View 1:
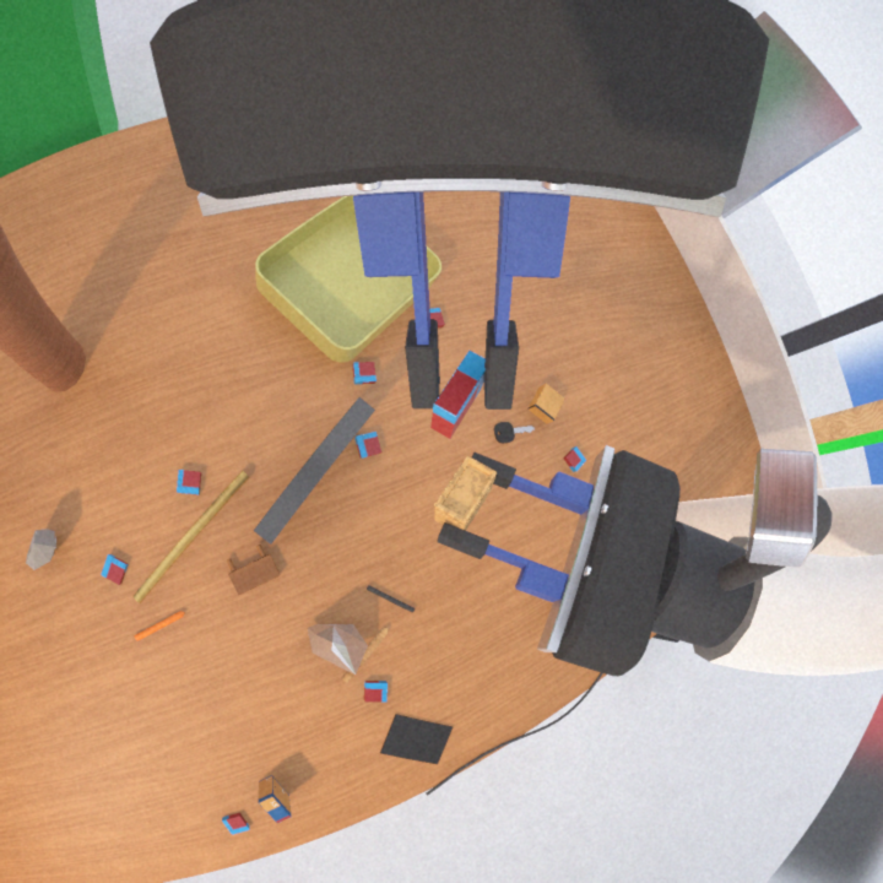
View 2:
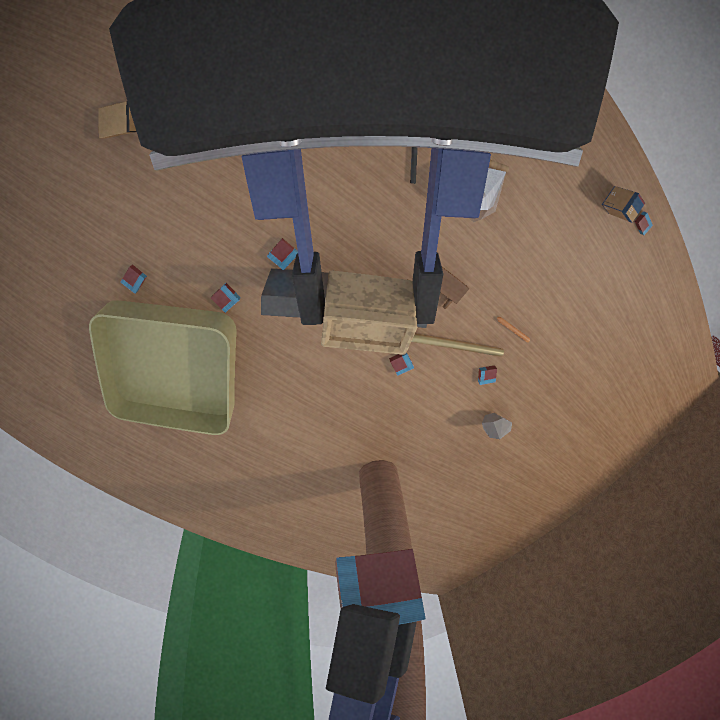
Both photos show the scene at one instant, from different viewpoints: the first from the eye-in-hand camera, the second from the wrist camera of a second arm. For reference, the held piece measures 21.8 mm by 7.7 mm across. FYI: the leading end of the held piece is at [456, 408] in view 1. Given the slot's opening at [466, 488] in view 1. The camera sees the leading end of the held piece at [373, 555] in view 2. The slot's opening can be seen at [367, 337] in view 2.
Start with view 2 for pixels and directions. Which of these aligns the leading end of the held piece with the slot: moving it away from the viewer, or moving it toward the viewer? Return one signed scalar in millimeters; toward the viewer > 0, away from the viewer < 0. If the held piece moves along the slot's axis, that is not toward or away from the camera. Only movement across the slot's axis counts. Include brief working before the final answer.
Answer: View 2: leading end at [373, 555], slot at [367, 337]
View 1: leading end at [456, 408], slot at [466, 488]
Let g be the gap along the axis, d the offset away from view 2's camera, and s the offset to the right in view 2
s ≈ 2.3 mm
In view 2 it looks 61.8 mm out along the axis: 0.8 g + 0.6 d - 0.01 s = 61.8
In view 1 it looks -8.2 mm across the axis (right is positive): -0.98 d - 0.19 s = -8.2
Solving: g = 71.3 mm, d = 7.9 mm
Final answer: 7.9

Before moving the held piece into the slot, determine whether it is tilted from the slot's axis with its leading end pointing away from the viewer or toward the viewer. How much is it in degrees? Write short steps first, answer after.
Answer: If it were straight, the held piece would be seen about 88° from end-on
It's seen about 81° from end-on
Its back end leans 88 - 81 = 7° toward the viewer, so its leading end points away from the viewer
Final answer: 7° away

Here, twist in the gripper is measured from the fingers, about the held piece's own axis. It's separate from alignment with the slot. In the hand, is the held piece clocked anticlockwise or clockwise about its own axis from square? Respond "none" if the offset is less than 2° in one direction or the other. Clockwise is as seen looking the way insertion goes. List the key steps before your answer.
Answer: Across its leading end, its midline runs from [335, 559] to [409, 550]
Square in the fingers, that would run from [339, 561] to [409, 548]
So it's rolled about 29° clockwise
Final answer: clockwise

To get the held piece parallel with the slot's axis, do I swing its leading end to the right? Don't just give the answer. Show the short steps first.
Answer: Leading end at [373, 555]
10 mm back along its center line: [378, 588]
If it were straight, that would be at [372, 589]
The difference has a component of 5.3 px to the right
At about 3.57 px/mm, that's 5.3 / 3.57 = 1.5 mm
Its back end leans asin(1.5 / 10) = 9° that way, so its leading end points to the left
Final answer: yes

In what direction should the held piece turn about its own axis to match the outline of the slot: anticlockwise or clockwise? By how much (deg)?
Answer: 2° clockwise
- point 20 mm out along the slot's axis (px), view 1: [469, 471]
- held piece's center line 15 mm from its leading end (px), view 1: [460, 390]
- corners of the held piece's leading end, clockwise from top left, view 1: [462, 378], [481, 389], [450, 439], [430, 428]
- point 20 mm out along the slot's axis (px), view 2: [367, 387]
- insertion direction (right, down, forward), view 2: [0.02, -0.84, 0.55]
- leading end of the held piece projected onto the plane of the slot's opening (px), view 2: [374, 350]
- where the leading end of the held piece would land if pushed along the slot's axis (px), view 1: [449, 486]

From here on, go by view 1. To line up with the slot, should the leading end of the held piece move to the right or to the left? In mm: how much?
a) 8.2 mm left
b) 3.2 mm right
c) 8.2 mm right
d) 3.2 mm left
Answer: c

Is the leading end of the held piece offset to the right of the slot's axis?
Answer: no

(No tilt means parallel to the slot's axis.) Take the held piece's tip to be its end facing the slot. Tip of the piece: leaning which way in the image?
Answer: Left

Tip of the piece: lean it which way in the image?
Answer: Right
